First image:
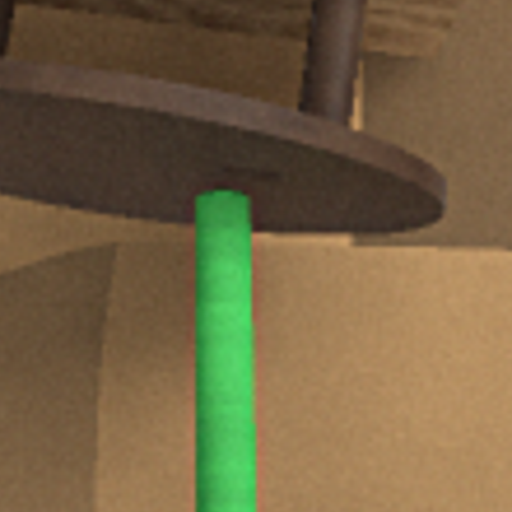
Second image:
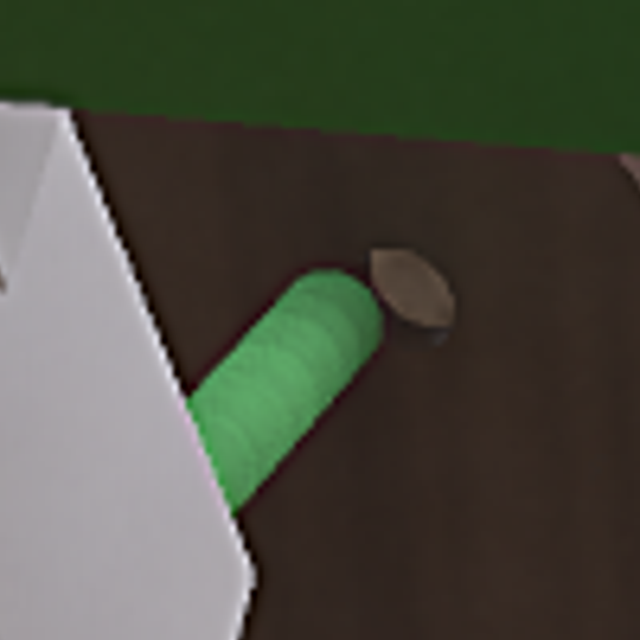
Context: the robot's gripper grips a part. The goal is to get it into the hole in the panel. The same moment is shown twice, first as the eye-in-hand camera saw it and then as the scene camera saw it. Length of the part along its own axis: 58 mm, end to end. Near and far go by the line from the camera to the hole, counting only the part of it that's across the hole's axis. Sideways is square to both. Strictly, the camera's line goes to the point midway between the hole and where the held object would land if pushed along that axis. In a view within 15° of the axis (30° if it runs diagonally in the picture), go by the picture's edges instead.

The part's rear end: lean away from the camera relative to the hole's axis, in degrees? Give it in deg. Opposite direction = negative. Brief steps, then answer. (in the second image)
Tip at (333, 318)
10 mm back along its center line: (273, 386)
If it were straight, that would be at (245, 416)
The difference has a component of 36.7 px nearer to the camera
At about 15.07 px/mm, that's 36.7 / 15.07 = 2.4 mm
Its rear end leans asin(2.4 / 10) = 14° that way, so its tip points further from the camera
Answer: -14
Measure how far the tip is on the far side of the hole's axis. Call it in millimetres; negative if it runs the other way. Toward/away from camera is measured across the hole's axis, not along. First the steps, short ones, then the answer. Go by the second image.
The second image: tip at (333, 318), hole at (401, 300)
The first image: tip at (222, 196), hole at (251, 173)
Let g be the gap along the axis, d the offset away from the second image's camera, and s the offset to the right in the second image
s ≈ -2.0 mm
In the second image it looks 3.0 mm out along the axis: 0.64 g + 0.76 d = 3.0
In the first image it looks 2.7 mm out along the axis: 0.98 g + 0.14 d + 0.11 s = 2.7
Solving: g = 2.7 mm, d = 1.6 mm
Answer: 1.6
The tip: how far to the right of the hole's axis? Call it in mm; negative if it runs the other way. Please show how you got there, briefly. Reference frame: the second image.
Tip at (333, 318), hole at (401, 300)
Gap along the axis ≈ 2.7 mm
Pushed straight in, it lands at (356, 292)
Its miss has a component of 38.4 px to the left
Scale that way ≈ 19.53 px/mm
Offset = 38.4 / 19.53 = 2.0 mm
Answer: -2.0
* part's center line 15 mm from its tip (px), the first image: (224, 348)
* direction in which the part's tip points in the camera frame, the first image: [-0.01, -0.92, 0.40]
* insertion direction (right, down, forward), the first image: [0.14, -0.97, 0.22]
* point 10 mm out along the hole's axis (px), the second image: (315, 397)
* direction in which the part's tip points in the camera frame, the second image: [0.34, -0.42, 0.84]
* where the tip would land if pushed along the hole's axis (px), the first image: (226, 169)
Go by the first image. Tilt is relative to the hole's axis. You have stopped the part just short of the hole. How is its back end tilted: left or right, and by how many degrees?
Right, 9°
